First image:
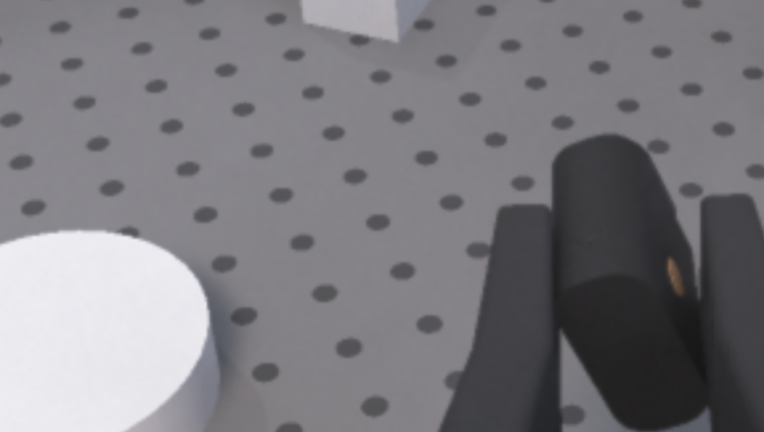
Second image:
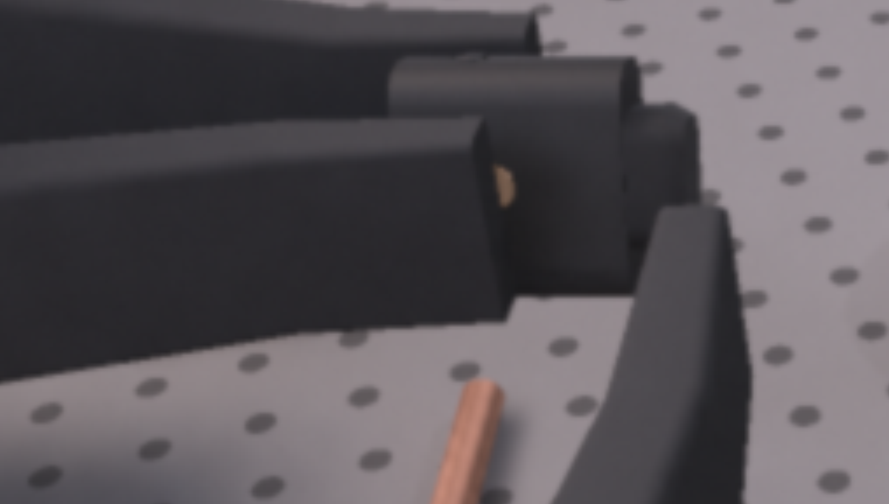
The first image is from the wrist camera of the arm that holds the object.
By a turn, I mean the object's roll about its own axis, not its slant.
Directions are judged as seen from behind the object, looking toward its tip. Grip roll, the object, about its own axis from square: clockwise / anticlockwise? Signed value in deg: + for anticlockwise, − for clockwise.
20
